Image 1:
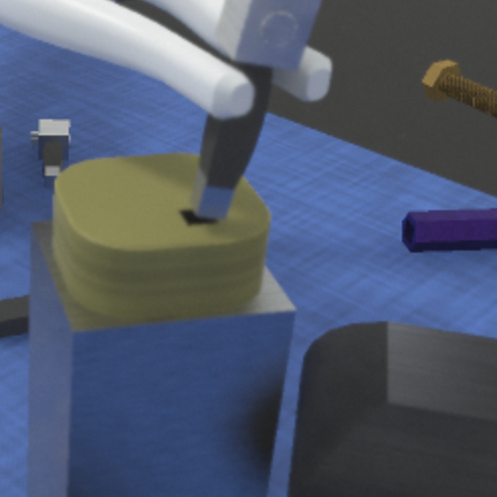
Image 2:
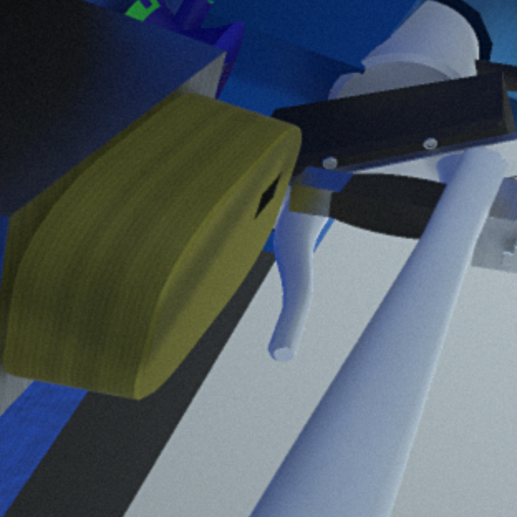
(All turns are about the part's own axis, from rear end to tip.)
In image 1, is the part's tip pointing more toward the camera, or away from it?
away

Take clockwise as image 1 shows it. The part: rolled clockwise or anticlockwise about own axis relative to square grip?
clockwise

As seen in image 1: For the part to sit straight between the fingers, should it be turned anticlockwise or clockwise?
anticlockwise
